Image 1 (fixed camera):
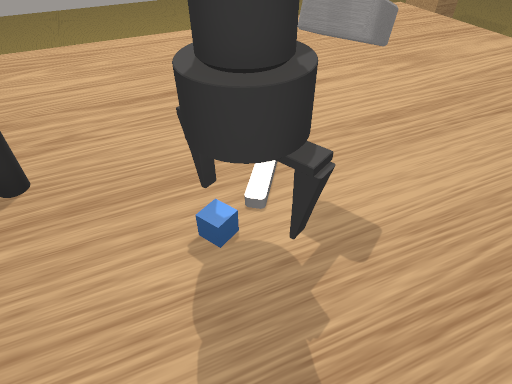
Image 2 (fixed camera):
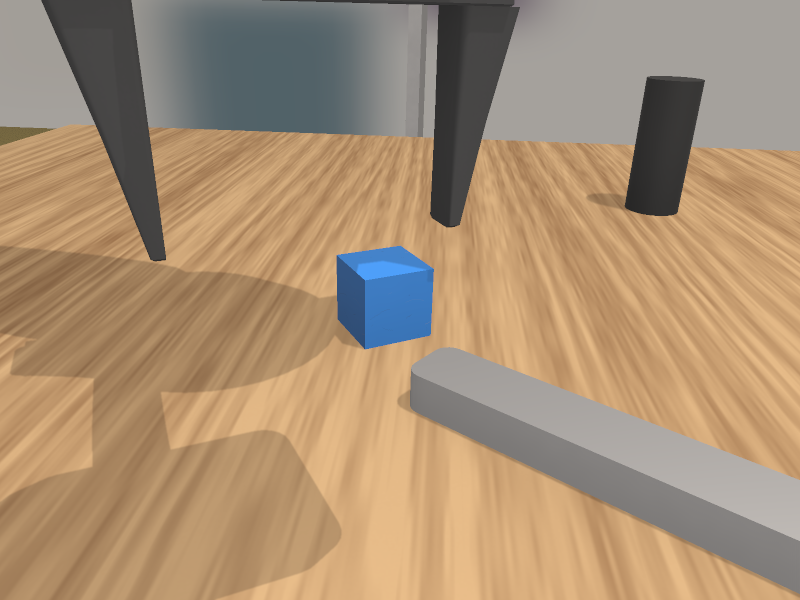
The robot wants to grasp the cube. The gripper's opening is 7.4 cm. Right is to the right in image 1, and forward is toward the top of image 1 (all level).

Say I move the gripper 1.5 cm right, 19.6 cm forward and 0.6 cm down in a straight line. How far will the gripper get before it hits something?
All the way
